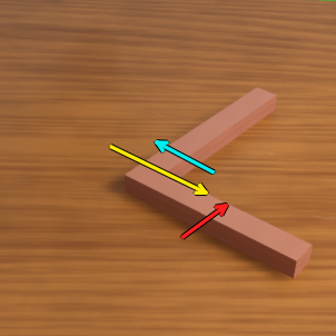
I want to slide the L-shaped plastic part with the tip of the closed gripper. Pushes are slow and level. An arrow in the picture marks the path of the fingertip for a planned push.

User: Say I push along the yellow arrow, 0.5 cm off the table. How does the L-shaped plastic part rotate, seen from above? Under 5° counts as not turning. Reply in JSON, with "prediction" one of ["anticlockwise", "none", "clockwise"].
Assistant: {"prediction": "anticlockwise"}
